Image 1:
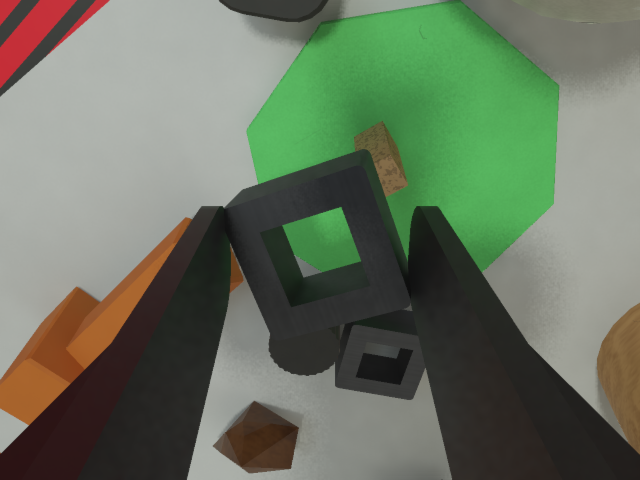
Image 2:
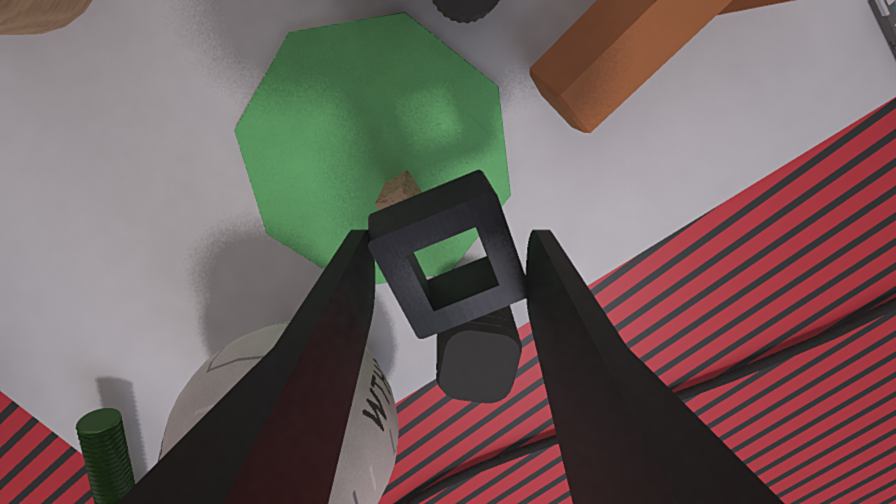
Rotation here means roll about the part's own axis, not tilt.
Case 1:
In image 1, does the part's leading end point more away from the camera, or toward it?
away

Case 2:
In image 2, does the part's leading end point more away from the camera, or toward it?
away

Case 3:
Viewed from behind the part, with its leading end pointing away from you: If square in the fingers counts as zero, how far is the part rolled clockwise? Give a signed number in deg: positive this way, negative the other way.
-21

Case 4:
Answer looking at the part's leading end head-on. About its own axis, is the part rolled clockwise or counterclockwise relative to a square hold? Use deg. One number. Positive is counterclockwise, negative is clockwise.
-21
